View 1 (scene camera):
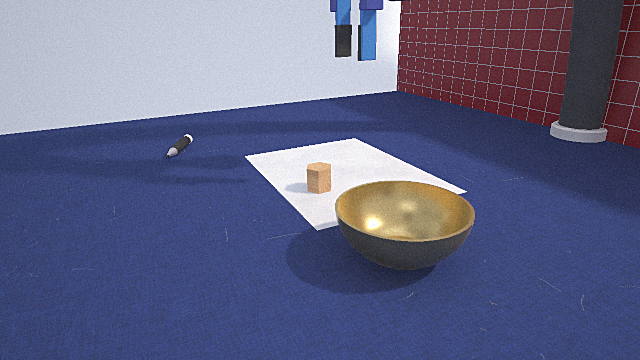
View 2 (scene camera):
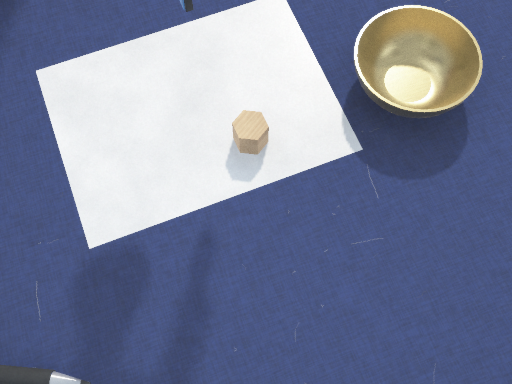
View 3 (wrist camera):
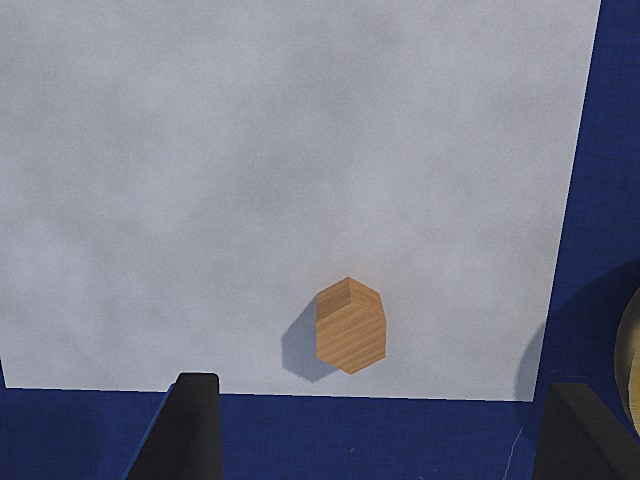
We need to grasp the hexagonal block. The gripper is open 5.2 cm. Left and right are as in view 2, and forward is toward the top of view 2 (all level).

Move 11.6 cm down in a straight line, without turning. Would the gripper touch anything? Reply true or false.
false
